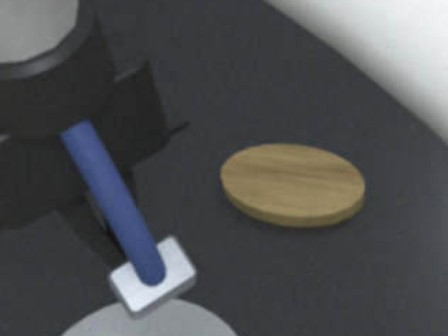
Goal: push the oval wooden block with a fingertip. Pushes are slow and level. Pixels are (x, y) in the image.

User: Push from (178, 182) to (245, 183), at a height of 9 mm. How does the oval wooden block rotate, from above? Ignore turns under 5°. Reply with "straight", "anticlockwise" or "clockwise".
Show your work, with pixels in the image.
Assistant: In the image, it goes mostly right.
The center of mass is at (292, 184).
The push's line passes through the center of mass.
Pushing right, through the center of mass, slides it with almost no turn.
Answer: straight
